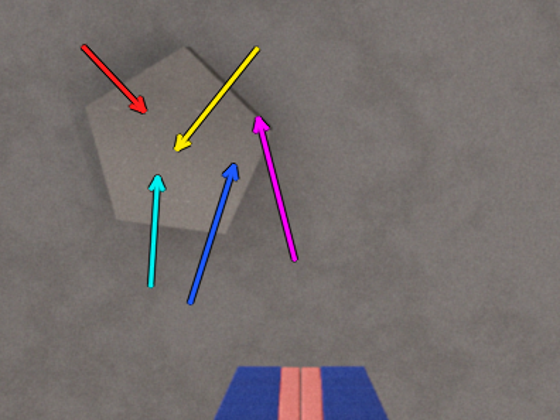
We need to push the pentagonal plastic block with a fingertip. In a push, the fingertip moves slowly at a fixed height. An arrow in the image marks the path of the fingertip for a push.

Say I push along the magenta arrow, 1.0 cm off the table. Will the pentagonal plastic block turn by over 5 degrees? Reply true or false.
true
